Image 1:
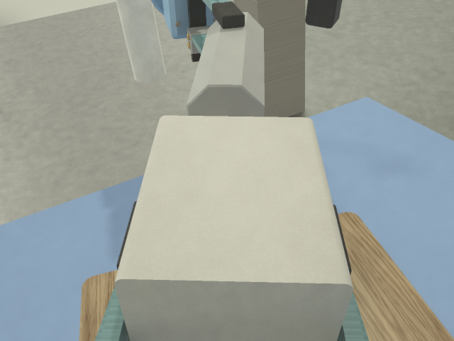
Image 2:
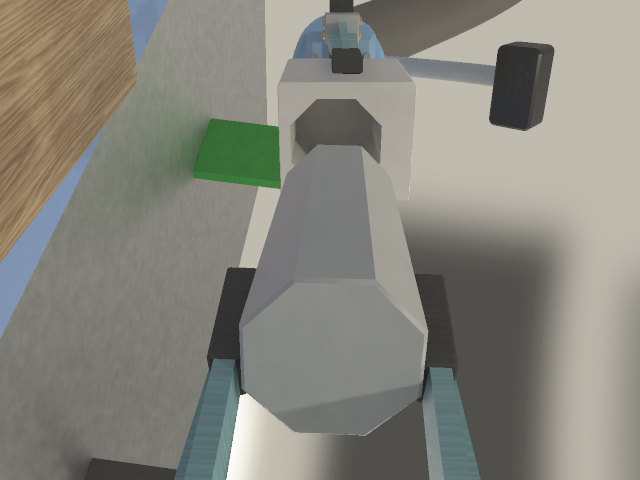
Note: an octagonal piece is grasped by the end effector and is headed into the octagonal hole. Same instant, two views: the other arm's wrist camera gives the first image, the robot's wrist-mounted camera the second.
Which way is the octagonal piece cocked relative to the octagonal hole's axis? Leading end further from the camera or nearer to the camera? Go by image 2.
further
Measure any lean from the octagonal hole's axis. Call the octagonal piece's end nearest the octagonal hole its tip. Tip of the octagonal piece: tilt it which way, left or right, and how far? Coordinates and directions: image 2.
1.5° to the left
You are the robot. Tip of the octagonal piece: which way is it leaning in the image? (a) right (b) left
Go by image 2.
a
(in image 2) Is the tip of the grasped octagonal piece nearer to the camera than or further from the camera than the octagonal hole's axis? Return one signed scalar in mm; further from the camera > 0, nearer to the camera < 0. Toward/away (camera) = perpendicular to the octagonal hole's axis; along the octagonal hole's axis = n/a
5
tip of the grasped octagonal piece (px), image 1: [225, 120]
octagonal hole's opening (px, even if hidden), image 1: [234, 189]
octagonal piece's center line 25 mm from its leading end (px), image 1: [228, 95]
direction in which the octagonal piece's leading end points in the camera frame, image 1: [-0.07, 0.61, -0.79]
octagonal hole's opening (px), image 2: [335, 144]
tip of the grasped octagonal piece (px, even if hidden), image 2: [337, 194]
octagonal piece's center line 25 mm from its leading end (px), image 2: [336, 218]
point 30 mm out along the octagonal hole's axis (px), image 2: [336, 165]
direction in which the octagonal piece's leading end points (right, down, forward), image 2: [0.04, -0.39, 0.92]
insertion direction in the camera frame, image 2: [0.01, -0.43, 0.91]
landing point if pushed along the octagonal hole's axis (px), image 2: [335, 154]
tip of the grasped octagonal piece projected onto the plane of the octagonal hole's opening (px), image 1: [222, 188]
